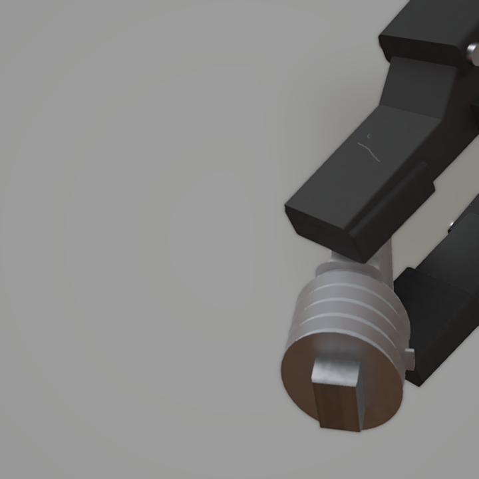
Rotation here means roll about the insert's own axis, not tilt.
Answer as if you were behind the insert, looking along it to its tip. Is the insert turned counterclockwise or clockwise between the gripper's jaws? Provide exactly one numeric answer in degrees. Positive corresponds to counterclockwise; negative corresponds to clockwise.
16
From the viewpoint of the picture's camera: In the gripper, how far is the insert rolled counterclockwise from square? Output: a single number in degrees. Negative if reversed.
-16
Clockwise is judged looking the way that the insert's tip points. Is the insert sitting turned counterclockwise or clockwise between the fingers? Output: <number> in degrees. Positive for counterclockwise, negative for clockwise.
16
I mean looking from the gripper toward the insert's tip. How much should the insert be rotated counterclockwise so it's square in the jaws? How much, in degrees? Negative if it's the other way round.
-16
